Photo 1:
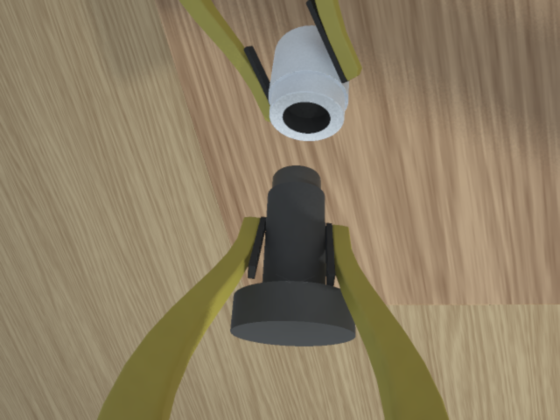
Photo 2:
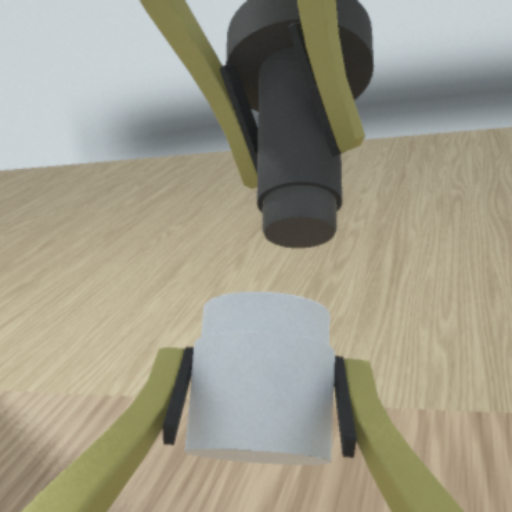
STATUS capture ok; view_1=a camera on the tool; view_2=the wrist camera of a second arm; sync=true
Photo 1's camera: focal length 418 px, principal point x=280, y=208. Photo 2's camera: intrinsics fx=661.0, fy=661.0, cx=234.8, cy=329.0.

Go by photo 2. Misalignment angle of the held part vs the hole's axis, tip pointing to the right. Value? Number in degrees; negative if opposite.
+2.7
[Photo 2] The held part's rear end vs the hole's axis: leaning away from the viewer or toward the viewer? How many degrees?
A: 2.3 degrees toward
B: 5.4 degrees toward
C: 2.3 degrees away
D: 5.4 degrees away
C
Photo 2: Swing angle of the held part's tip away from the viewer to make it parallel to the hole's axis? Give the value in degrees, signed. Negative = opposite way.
+2.3
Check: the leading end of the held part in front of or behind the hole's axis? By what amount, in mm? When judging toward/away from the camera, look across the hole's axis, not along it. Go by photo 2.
6 mm behind
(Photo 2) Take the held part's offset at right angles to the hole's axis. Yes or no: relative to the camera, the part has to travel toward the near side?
Yes
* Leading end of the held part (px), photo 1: x=296, y=178
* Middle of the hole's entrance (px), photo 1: x=306, y=118
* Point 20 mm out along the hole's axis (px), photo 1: x=302, y=156
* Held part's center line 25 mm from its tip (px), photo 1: x=295, y=231
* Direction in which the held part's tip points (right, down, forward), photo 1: [0.04, -0.88, 0.47]
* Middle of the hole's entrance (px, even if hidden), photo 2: x=266, y=311
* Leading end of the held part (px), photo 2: x=299, y=233
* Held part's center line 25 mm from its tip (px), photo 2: x=299, y=154
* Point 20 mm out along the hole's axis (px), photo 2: x=270, y=240
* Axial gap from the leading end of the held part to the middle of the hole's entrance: 25 mm
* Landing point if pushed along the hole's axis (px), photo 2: x=295, y=319
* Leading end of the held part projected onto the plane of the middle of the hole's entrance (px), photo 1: x=301, y=131
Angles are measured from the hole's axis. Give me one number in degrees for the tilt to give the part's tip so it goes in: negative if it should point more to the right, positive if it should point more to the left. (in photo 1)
-3.5°
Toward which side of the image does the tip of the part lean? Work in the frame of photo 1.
Left
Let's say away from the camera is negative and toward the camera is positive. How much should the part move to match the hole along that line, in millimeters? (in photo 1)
+9 mm
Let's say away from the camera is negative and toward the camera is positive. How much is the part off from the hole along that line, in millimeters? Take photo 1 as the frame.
-9 mm
